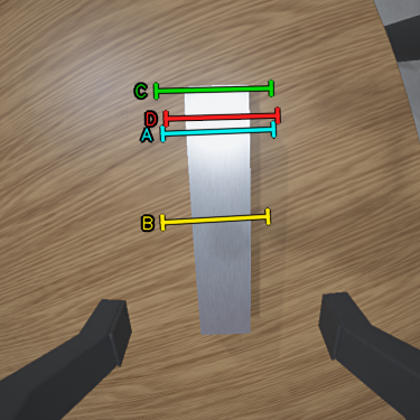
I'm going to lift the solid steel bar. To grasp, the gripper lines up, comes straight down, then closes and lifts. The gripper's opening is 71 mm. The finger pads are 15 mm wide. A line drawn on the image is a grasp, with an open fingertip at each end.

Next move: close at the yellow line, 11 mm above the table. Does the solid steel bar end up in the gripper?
Yes.
